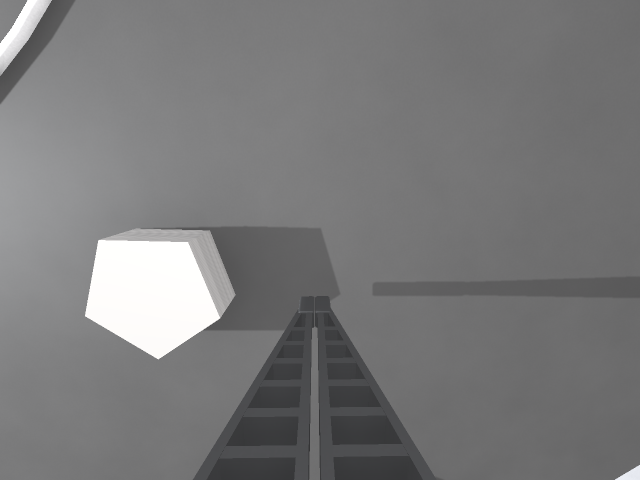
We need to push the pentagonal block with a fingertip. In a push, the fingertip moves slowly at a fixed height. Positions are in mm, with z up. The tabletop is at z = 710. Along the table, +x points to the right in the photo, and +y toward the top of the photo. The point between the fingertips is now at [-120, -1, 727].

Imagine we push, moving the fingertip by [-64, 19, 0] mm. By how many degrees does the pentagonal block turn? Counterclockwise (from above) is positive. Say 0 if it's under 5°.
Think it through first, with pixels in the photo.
The push goes from [314, 303] to [182, 268].
In the photo, it goes mostly left.
The center of mass is at [165, 286]. Projected to the push's height, it's at [160, 289].
The push's line passes above the center of mass.
Pushing left, above the center of mass, turns it counterclockwise.
Answer: 17
